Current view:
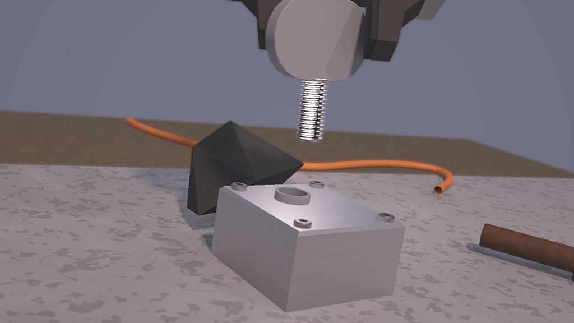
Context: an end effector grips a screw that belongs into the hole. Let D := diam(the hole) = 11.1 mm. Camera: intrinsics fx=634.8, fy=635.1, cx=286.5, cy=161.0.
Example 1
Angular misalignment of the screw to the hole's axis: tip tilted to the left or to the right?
Right

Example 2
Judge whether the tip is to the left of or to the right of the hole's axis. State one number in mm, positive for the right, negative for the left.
+3.0

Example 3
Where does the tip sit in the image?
(309, 139)

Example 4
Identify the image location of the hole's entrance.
(293, 191)

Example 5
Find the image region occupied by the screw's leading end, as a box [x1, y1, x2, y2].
[296, 137, 321, 142]

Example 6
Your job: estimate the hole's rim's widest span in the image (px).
29 px

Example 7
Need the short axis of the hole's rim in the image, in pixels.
7 px

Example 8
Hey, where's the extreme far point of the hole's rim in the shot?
(293, 188)

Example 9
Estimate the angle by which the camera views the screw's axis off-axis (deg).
80°

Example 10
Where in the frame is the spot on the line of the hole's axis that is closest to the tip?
(301, 138)

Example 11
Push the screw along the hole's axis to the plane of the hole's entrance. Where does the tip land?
(300, 193)
